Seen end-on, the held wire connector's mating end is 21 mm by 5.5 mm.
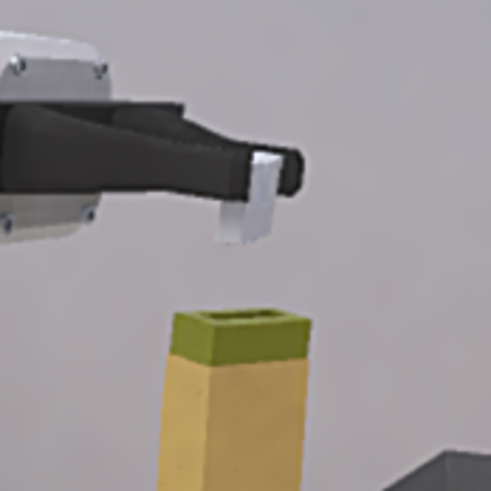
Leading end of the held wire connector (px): (243, 238)
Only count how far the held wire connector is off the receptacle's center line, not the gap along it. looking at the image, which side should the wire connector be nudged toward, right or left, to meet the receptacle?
right
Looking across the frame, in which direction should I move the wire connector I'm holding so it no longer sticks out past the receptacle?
To the right.
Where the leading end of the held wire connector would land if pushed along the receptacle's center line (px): (234, 317)
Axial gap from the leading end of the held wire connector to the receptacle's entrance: 0.0179 m
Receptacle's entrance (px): (244, 315)
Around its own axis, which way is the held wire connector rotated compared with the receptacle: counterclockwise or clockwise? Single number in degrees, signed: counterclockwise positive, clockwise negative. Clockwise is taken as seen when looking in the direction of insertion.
+29
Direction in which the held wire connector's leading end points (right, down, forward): [-0.16, 0.98, 0.15]
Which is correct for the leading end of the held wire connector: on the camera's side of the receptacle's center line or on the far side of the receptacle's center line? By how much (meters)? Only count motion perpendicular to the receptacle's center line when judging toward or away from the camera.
Unclear from this view: somewhere between 0.0100 m to the camera's side and 0.0050 m to the far side. A closer look or another angle would help.
